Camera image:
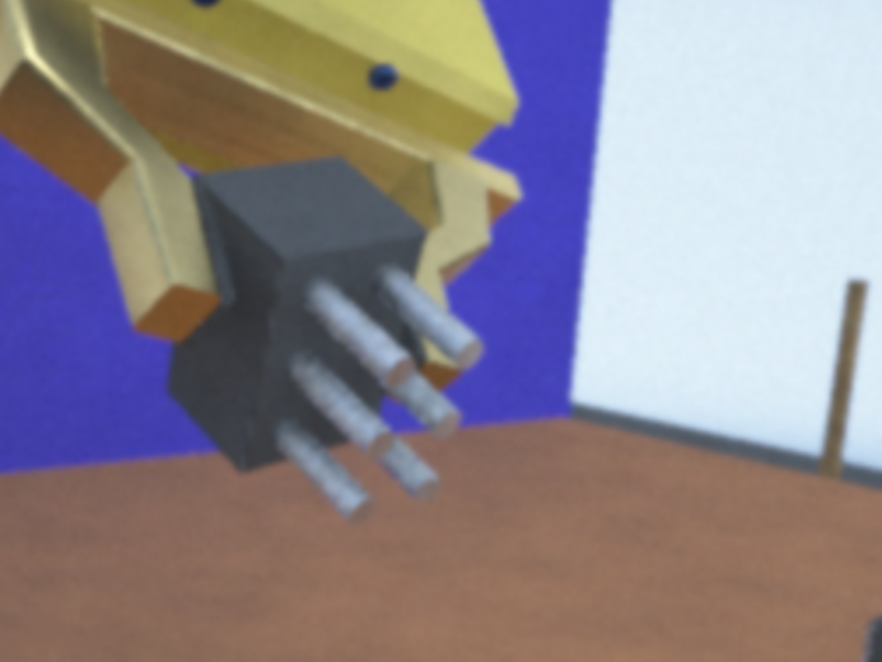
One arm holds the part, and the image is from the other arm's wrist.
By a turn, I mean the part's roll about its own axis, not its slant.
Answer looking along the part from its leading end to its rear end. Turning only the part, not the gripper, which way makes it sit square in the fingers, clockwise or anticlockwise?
clockwise

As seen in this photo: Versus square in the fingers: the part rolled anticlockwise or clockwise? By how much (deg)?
anticlockwise, 21.6 degrees

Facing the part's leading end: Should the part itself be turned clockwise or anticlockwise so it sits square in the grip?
clockwise

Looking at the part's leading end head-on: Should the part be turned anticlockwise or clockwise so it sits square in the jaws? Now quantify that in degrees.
clockwise, 21.6 degrees
